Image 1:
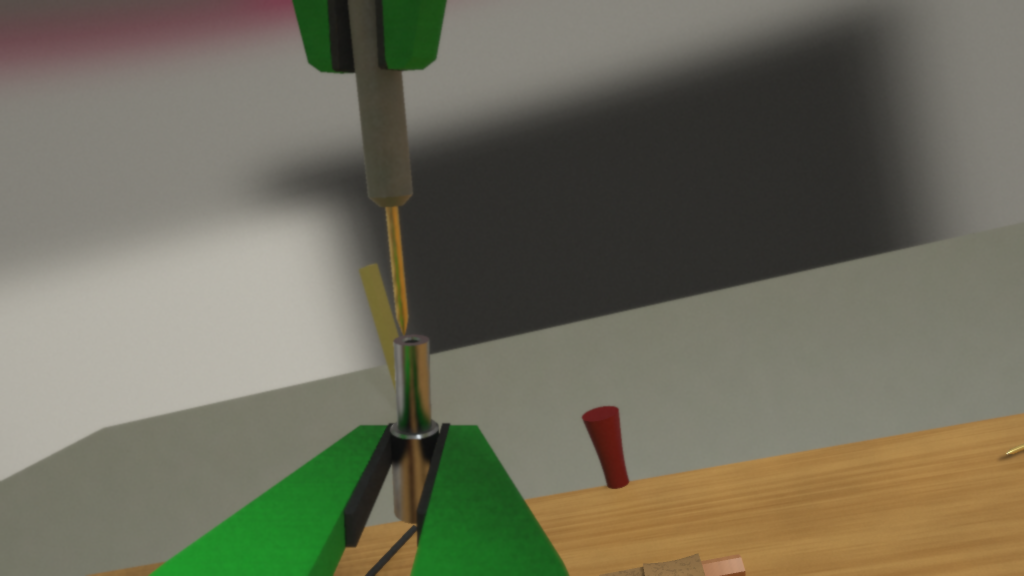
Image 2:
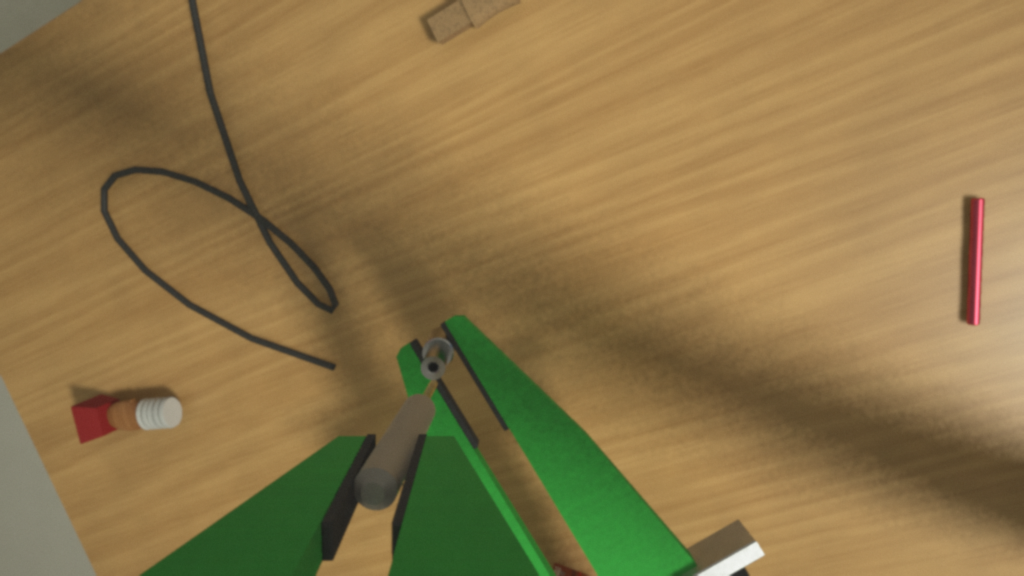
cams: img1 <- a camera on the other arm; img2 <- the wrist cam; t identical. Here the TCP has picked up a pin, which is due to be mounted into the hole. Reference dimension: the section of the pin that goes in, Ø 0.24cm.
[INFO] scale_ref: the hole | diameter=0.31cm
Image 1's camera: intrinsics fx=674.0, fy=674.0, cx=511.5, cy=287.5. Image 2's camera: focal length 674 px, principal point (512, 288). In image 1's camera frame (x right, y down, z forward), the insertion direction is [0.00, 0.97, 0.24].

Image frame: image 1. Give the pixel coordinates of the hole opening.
(411, 340)
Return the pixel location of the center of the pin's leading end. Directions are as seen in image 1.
(404, 335)
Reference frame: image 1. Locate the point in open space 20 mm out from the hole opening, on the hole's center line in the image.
(407, 243)
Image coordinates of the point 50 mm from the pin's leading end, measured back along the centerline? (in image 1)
(378, 73)
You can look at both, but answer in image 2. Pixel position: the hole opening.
(432, 368)
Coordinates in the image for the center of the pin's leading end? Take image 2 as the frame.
(435, 380)
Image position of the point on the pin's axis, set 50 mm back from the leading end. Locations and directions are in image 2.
(401, 441)
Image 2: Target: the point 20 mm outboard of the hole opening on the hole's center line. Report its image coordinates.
(426, 386)
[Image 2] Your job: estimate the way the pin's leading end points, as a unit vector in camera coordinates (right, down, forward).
[0.04, -0.14, 0.99]
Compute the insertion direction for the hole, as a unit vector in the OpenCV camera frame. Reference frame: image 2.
[-0.03, -0.13, 0.99]
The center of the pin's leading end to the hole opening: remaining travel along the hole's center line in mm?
2.1 mm
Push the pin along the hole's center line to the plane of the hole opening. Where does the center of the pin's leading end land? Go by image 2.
(436, 378)
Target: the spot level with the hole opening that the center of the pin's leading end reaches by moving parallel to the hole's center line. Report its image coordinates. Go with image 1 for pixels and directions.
(404, 345)
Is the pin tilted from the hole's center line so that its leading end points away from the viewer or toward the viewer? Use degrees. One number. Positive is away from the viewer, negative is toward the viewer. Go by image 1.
-2
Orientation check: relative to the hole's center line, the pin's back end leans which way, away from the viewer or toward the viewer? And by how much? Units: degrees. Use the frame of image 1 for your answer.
Away, 2°
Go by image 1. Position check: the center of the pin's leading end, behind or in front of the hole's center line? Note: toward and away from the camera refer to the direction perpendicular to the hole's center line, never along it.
In front
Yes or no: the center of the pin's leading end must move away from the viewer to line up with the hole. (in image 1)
Yes
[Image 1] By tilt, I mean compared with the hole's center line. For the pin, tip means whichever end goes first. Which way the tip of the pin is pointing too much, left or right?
It points too much to the right.
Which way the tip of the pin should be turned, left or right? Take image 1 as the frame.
It should be turned to the left.
